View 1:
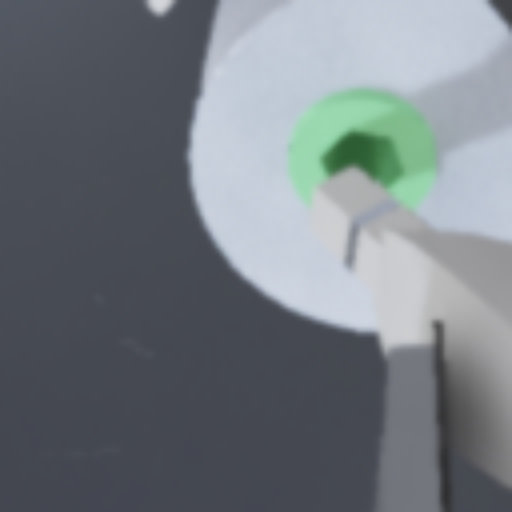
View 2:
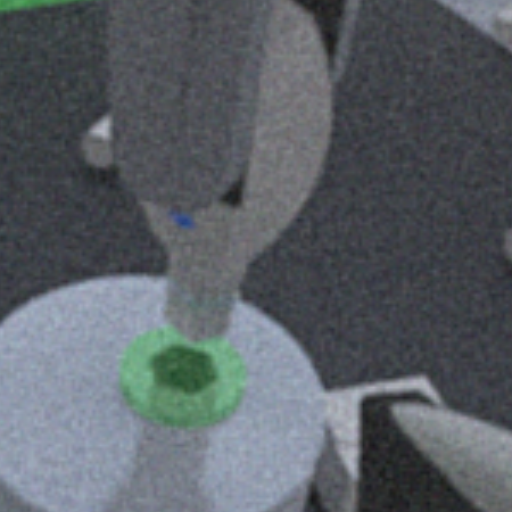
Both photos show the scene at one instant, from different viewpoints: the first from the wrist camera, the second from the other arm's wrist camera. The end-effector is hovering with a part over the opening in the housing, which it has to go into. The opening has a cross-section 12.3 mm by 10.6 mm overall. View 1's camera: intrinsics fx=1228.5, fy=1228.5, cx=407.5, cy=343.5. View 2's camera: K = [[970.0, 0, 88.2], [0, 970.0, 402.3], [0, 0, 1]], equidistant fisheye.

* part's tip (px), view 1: [345, 207]
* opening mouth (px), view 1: [362, 166]
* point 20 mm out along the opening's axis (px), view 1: [362, 249]
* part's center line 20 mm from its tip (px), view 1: [406, 261]
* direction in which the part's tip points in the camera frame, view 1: [-0.41, -0.41, 0.81]
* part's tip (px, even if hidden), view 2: [199, 312]
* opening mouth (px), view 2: [183, 368]
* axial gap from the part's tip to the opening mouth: 11 mm
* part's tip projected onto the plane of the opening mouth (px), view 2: [192, 361]
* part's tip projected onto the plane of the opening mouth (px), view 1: [346, 163]
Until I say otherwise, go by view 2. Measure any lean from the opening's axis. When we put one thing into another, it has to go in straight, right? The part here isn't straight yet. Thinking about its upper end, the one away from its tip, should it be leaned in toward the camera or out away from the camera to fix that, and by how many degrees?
Out away from the camera, 26 degrees.
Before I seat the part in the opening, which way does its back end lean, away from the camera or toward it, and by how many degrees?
Toward the camera, by 26 degrees.
